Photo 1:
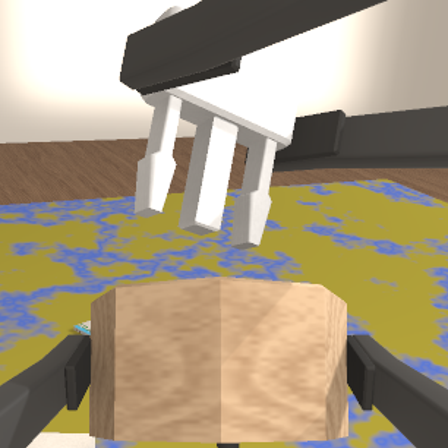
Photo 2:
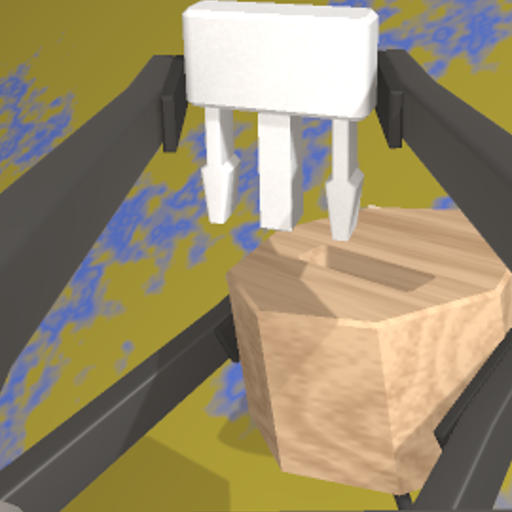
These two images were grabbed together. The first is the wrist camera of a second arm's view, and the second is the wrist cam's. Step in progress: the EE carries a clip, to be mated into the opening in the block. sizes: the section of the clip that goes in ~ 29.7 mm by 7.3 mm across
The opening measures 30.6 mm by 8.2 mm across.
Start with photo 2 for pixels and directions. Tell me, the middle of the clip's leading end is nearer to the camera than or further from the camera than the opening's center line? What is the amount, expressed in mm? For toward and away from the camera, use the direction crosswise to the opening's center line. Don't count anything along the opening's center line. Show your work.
Photo 2: leading end at [282, 223], opening at [362, 266]
Photo 1: leading end at [198, 230], opening at [227, 296]
Let g be the gap along the axis, d the offset away from photo 2's camera, and s the offset to the right in photo 2
s ≈ -13.8 mm
In photo 2 it looks 9.5 mm out along the axis: 0.92 g + 0.38 d + 0.02 s = 9.5
In photo 1 it looks -6.1 mm across the axis (right is positive): -0.78 d + 0.62 s = -6.1
Solving: g = 11.9 mm, d = -3.1 mm
Final answer: 3.1 mm nearer
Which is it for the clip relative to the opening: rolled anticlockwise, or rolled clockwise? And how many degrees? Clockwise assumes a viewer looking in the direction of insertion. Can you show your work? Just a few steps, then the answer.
Across its leading end, its midline runs from [215, 213] to [352, 232]
Matched to the opening, that would run from [237, 200] to [332, 248]
So it's rolled about 31° anticlockwise
Final answer: 31 deg anticlockwise
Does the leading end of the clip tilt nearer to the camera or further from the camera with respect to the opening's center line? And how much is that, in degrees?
7 deg further
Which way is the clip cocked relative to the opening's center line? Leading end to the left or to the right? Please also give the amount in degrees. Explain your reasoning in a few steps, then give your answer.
Leading end at [282, 223]
30 mm back along its center line: [279, 68]
If it were straight, that would be at [258, 65]
The difference has a component of 21.0 px to the right
At about 5.61 px/mm, that's 21.0 / 5.61 = 3.7 mm
Its tail end leans asin(3.7 / 30) = 7° that way, so its leading end points to the left
Final answer: 7 deg left
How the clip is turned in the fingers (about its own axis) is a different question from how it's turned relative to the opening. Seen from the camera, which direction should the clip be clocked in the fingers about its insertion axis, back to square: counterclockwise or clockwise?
counterclockwise
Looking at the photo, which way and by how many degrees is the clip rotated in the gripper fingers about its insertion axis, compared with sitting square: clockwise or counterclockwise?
clockwise, 19°
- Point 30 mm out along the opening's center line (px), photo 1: [227, 166]
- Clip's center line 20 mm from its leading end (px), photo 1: [215, 138]
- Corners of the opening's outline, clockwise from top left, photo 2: [294, 257], [323, 244], [439, 276], [408, 293]
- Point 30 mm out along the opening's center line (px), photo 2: [342, 114]
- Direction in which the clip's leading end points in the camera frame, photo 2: [0.03, 0.95, 0.30]
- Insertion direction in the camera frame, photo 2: [0.15, 0.97, 0.17]
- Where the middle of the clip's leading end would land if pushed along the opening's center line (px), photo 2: [291, 282]
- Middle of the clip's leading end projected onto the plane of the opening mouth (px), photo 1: [198, 286]
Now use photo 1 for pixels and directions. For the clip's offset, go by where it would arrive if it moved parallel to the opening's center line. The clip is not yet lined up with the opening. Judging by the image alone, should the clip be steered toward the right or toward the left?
Toward the right
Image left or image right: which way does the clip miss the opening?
Image left
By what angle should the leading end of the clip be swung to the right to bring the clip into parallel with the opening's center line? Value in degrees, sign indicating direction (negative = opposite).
10
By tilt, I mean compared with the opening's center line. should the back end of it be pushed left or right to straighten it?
left
